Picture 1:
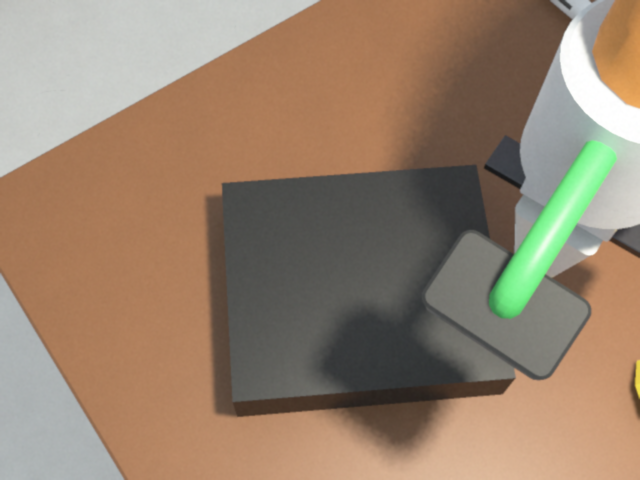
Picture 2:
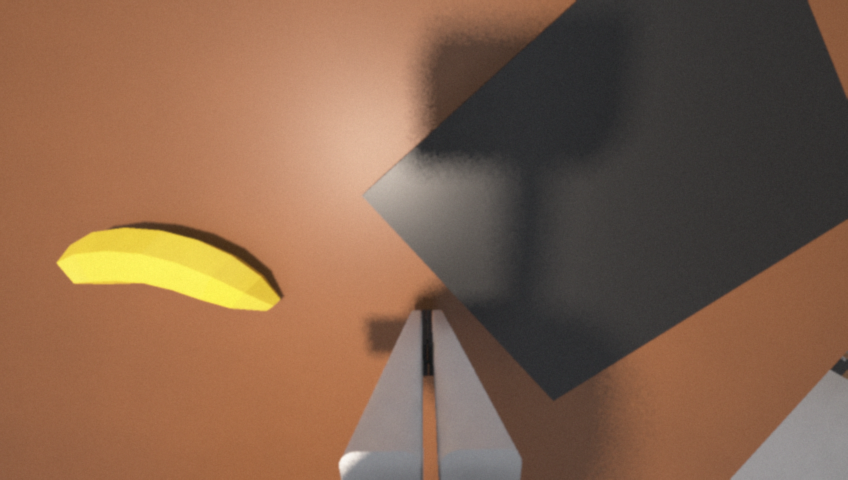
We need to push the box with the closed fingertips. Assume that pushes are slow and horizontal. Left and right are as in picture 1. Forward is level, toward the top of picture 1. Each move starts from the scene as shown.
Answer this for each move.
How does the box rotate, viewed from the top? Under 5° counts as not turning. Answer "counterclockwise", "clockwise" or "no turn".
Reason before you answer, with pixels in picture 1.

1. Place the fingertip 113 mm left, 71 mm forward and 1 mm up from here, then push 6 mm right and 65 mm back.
Center of mass: (360, 287)
Path: (343, 163) to (354, 257)
The line of the push goes through the center of mass.
That leaves almost no lever to turn it.
Answer: no turn

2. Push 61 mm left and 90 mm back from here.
Center of mass: (360, 287)
Path: (532, 268) to (439, 415)
Looking along the push, its line passes 77 mm left of the center of mass.
Pushing on the left turns it clockwise.
Answer: clockwise

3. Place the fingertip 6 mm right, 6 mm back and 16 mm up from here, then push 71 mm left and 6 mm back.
Center of mass: (360, 287)
Path: (550, 268) to (430, 277)
The line of the push goes through the center of mass.
That leaves almost no lever to turn it.
Answer: no turn

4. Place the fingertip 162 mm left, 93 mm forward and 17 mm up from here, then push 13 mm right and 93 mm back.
Center of mass: (360, 287)
Path: (266, 119) to (285, 255)
Looking along the push, its line passes 41 mm right of the center of mass.
Pushing on the right turns it counterclockwise.
Answer: counterclockwise

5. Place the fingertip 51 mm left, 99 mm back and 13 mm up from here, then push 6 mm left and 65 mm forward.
Center of mass: (360, 287)
Path: (463, 427) to (445, 314)
Looking along the push, its line passes 47 mm right of the center of mass.
Pushing on the right turns it counterclockwise.
Answer: counterclockwise

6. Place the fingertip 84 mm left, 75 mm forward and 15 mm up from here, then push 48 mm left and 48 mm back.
Center of mass: (360, 287)
Path: (391, 147) to (313, 216)
Looking along the push, its line passes 50 mm right of the center of mass.
Pushing on the right turns it counterclockwise.
Answer: counterclockwise
